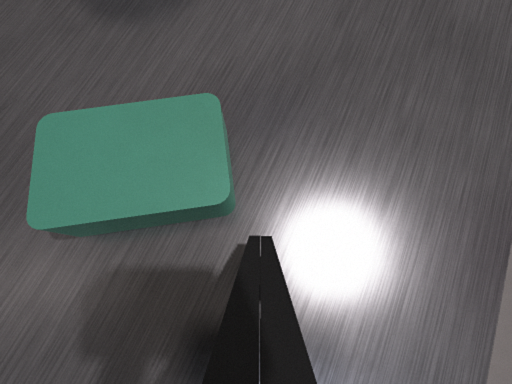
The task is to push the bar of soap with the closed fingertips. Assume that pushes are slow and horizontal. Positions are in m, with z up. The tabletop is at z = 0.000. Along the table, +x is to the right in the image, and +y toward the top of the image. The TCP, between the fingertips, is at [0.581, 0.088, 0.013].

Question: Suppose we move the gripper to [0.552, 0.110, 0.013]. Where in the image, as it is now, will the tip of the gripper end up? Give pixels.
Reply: [189, 199]

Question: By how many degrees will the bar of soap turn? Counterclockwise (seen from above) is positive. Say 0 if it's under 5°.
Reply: 11
